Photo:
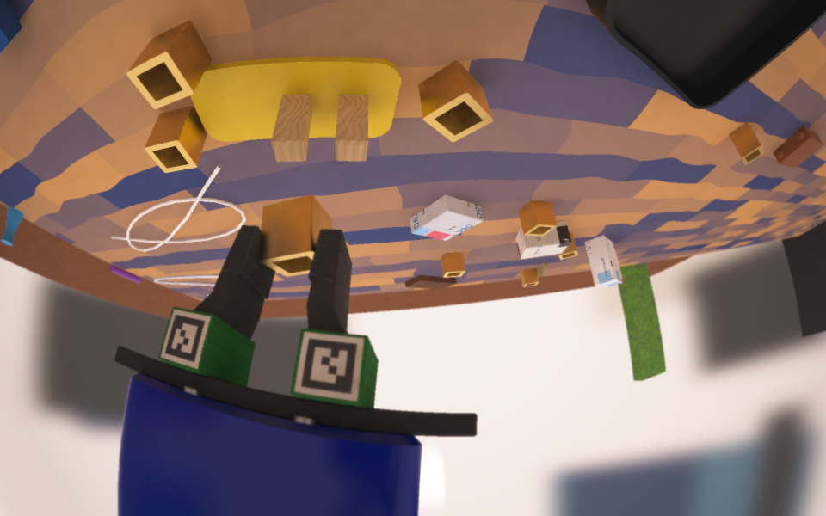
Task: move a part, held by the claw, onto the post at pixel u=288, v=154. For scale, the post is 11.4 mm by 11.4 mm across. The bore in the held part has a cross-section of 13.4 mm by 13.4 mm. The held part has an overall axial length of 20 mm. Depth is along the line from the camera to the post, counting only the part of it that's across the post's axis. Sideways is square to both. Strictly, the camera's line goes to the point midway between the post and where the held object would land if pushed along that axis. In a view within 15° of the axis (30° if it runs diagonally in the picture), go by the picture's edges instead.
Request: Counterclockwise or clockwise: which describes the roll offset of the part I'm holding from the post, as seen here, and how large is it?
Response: Counterclockwise, 18°.

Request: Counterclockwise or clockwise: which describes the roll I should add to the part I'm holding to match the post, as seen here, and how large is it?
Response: Clockwise, 18°.

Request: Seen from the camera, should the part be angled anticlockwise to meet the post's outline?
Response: No

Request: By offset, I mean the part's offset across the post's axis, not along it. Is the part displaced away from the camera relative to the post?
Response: Yes

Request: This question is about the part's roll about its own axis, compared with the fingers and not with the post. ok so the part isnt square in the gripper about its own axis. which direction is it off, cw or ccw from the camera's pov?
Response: ccw

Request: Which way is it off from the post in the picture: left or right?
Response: Right

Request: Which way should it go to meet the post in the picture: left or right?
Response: Left

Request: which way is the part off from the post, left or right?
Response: right

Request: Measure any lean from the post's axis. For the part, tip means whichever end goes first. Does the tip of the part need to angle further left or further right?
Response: Further right

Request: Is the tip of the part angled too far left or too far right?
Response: Too far left

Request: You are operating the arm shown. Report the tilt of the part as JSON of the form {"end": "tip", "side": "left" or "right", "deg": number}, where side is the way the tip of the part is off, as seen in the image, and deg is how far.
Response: {"end": "tip", "side": "left", "deg": 2}
